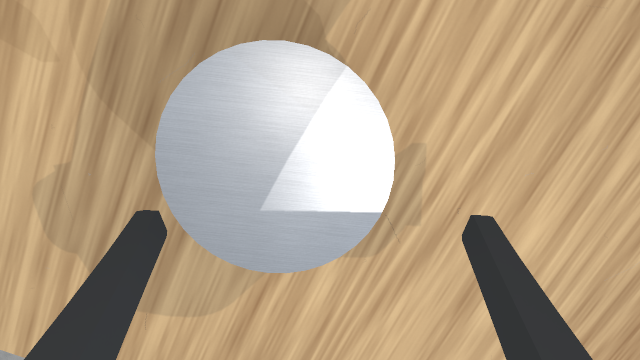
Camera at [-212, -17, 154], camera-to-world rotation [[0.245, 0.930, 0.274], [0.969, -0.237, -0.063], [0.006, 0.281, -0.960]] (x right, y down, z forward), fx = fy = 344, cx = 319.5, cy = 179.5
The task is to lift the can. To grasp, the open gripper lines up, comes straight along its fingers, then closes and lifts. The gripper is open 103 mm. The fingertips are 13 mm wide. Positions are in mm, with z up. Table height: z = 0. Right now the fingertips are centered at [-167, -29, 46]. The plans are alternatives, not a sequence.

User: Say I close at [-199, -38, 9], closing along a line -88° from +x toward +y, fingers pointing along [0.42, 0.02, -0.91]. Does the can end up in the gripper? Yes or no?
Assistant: Yes

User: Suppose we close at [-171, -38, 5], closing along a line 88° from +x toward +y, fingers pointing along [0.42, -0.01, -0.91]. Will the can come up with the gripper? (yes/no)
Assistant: yes

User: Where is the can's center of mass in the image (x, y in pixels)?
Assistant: [280, 157]
